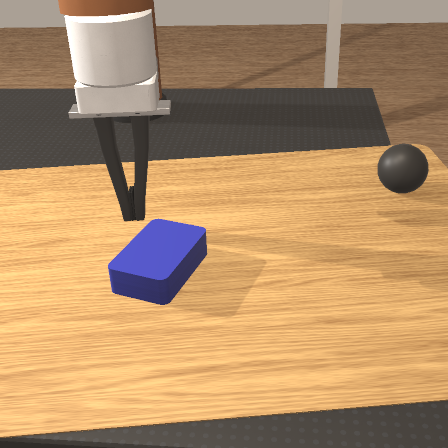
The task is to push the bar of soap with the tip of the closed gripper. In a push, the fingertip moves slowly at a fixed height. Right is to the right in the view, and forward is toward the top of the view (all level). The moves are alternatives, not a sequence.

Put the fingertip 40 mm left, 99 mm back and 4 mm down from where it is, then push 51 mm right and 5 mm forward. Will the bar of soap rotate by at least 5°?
Yes.

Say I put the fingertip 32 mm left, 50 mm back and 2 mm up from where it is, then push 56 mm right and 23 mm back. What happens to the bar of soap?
It slides along with almost no turn.

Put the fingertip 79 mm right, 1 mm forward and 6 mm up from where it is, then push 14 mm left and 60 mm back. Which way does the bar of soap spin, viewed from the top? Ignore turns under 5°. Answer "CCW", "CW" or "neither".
CW

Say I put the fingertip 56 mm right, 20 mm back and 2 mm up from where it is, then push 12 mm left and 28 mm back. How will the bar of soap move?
It slides along with almost no turn.

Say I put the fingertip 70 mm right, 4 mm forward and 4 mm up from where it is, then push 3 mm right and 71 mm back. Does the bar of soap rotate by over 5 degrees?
Yes.

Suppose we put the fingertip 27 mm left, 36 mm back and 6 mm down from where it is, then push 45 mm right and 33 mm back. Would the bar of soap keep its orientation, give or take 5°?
Yes.
